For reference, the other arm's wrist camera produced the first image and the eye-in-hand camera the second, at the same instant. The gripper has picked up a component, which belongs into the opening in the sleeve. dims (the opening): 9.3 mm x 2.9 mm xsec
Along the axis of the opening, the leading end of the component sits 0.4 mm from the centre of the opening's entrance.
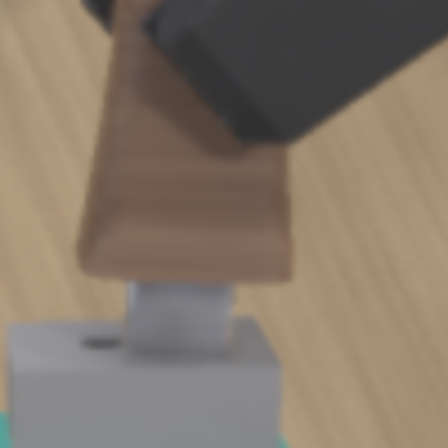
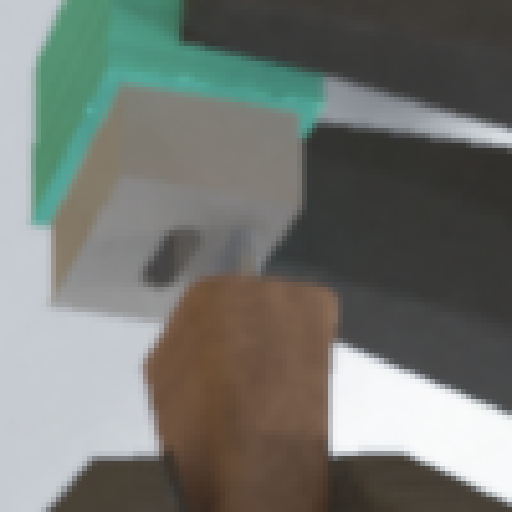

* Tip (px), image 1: [176, 351]
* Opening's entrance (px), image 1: [138, 342]
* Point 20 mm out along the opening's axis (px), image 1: [140, 83]
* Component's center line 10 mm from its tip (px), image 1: [185, 222]
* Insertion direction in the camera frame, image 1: [0.03, 0.95, 0.31]
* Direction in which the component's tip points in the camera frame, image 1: [-0.03, 0.94, 0.34]
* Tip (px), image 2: [231, 255]
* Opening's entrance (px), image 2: [171, 258]
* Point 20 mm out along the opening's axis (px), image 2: [170, 501]
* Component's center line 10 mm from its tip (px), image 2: [239, 371]
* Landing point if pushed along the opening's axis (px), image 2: [231, 250]
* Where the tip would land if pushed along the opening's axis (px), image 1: [175, 356]

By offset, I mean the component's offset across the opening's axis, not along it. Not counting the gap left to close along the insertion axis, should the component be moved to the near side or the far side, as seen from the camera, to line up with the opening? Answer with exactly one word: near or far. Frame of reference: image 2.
far

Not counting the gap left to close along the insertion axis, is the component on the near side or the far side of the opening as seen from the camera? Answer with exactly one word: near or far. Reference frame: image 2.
near

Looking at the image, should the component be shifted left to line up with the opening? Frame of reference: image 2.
Yes

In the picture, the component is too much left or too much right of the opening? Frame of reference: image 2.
Too much right

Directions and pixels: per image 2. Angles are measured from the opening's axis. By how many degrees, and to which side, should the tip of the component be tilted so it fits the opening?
3° to the right

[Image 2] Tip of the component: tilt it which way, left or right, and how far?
3° to the right

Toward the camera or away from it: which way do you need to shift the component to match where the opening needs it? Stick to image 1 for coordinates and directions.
Away

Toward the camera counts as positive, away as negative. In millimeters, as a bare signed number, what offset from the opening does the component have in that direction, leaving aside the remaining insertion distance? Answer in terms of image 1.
3.7

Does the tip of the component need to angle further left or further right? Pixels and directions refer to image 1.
Further right

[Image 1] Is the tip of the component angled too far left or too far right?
Too far left
